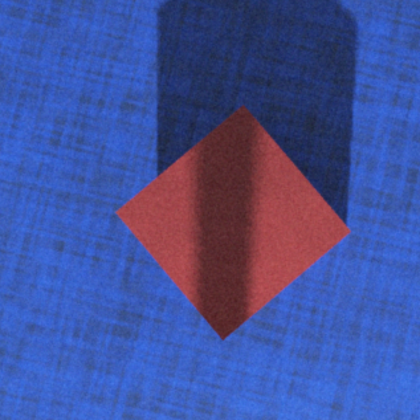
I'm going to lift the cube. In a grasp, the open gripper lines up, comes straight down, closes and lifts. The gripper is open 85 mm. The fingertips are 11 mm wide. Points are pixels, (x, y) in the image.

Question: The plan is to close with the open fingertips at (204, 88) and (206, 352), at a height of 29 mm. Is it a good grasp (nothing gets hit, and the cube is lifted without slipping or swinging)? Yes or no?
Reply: No
